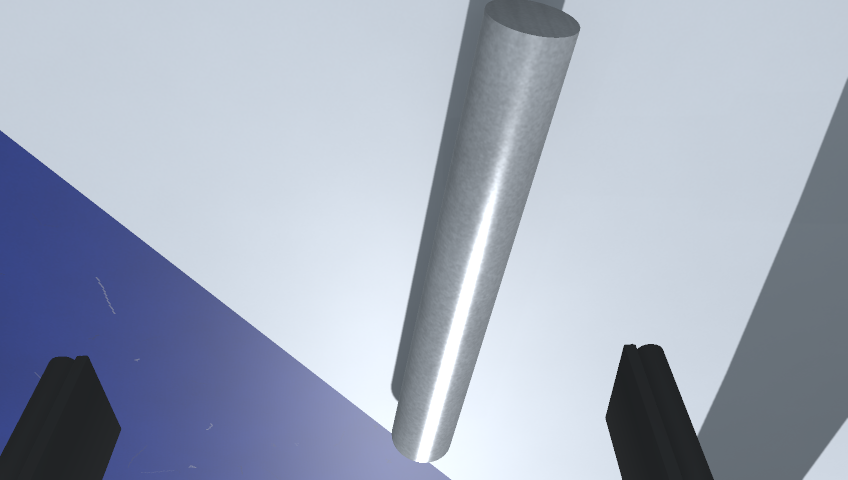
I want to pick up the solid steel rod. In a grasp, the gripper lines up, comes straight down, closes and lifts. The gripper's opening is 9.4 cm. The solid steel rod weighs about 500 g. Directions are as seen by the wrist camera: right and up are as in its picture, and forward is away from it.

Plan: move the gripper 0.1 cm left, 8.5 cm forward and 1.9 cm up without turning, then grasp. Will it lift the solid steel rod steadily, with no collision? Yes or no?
Yes

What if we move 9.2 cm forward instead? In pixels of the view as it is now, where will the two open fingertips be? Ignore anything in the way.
[239, 328] and [534, 322]
